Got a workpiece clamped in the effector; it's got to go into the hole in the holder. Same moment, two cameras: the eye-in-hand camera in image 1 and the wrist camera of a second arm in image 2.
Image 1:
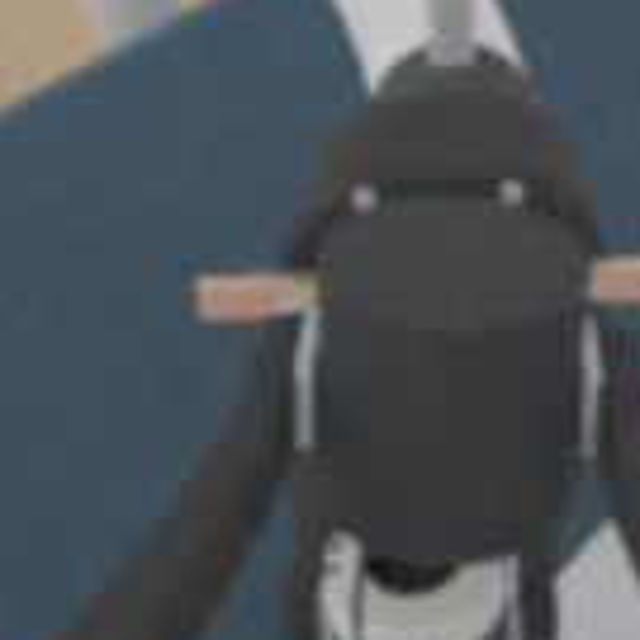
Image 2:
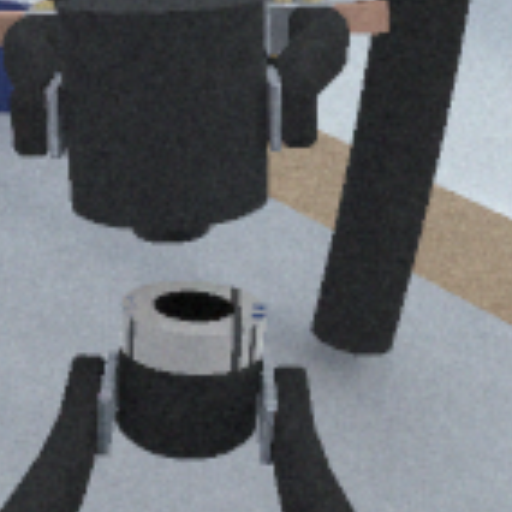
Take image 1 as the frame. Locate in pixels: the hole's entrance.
(413, 559)
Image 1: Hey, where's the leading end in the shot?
(440, 514)
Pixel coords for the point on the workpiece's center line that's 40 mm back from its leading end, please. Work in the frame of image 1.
(455, 260)
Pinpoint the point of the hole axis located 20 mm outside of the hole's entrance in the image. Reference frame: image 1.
(404, 448)
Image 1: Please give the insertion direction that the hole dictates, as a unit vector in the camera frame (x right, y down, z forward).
[0.03, 0.91, 0.41]
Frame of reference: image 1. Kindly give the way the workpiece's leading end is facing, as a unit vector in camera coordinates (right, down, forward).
[-0.07, 0.92, 0.38]
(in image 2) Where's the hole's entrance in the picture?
(193, 305)
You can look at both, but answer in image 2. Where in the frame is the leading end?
(172, 230)
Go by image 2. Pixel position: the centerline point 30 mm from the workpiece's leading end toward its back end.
(163, 62)
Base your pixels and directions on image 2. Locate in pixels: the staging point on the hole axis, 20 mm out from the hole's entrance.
(201, 197)
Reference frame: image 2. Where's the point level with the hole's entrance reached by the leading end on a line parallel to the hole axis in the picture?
(168, 294)
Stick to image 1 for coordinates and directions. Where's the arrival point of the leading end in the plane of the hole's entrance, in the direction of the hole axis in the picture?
(445, 581)
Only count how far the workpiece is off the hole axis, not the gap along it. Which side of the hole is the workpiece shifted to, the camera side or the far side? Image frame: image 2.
The far side, 4.6 mm.
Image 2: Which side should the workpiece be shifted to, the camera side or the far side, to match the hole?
The camera side, 4.6 mm.
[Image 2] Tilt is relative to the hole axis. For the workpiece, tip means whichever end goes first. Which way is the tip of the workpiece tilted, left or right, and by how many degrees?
Right, 6 degrees
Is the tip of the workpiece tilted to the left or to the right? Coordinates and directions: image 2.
The tip is tilted to the right.
